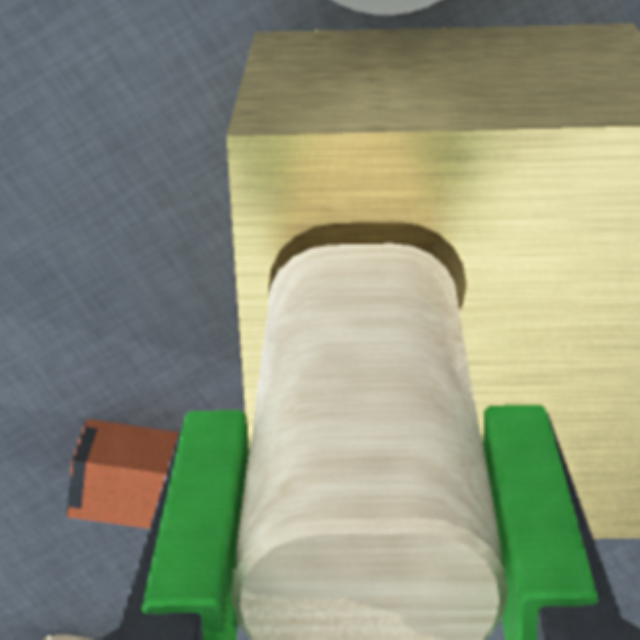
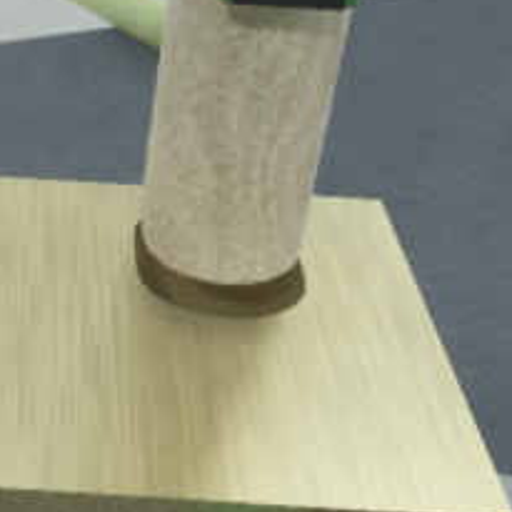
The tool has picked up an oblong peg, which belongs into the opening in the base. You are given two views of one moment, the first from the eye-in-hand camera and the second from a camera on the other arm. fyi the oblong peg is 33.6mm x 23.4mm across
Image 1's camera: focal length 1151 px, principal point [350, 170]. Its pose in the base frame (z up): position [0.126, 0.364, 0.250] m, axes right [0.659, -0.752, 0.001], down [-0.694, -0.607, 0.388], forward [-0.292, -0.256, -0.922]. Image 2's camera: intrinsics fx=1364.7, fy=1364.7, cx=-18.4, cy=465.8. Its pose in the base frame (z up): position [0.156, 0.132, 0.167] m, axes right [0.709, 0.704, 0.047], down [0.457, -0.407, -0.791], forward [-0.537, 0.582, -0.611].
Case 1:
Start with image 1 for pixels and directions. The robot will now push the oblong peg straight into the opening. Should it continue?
Yes. It's lined up and straight, so slide it straight in.
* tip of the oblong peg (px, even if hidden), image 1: [362, 300]
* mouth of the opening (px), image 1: [367, 286]
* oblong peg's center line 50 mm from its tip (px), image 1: [366, 476]
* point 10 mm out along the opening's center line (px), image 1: [368, 314]
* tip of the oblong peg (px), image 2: [216, 233]
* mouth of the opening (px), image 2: [217, 257]
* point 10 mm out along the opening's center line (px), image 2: [227, 199]
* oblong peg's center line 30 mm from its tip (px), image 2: [248, 44]
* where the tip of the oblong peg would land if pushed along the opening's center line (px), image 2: [212, 254]
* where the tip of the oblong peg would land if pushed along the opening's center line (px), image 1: [362, 290]
